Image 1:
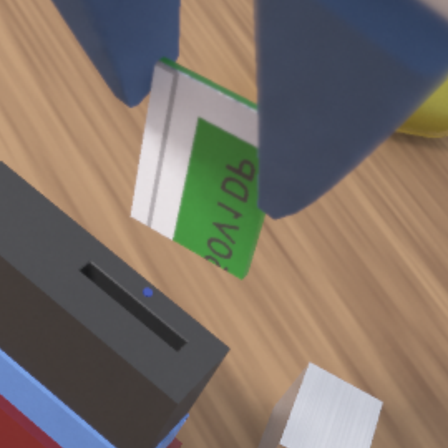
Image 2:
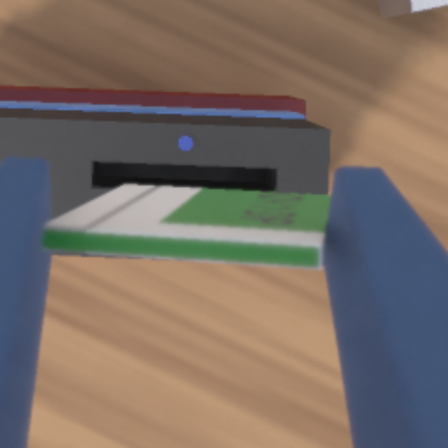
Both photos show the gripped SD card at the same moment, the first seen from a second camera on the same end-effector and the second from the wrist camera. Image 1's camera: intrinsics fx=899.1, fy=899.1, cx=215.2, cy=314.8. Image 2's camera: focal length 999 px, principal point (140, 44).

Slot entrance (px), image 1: (133, 305)
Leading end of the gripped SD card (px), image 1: (188, 245)
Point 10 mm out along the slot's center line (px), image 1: (148, 274)
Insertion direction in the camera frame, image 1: [-0.35, 0.58, 0.74]
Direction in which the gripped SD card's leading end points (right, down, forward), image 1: [-0.19, 0.69, 0.70]
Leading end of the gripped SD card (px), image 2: (226, 198)
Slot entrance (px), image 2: (184, 177)
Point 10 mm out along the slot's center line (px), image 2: (186, 187)
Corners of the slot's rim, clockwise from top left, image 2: (92, 161), (276, 168), (276, 193), (92, 186)
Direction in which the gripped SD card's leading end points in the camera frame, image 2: [0.22, 0.02, 0.98]
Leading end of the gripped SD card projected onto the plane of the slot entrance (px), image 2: (214, 176)
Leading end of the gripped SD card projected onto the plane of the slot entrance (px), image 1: (150, 317)
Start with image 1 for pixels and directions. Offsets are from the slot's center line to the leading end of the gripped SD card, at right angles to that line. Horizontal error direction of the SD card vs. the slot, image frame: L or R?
R
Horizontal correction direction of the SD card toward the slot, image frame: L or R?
L
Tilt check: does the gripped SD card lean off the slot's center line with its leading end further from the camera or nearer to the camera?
Nearer
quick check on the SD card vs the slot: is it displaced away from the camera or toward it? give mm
toward the camera, 0.8 mm
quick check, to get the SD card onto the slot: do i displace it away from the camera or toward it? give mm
away from the camera, 0.8 mm
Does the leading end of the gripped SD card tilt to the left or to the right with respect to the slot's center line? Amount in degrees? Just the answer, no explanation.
Right, 11°
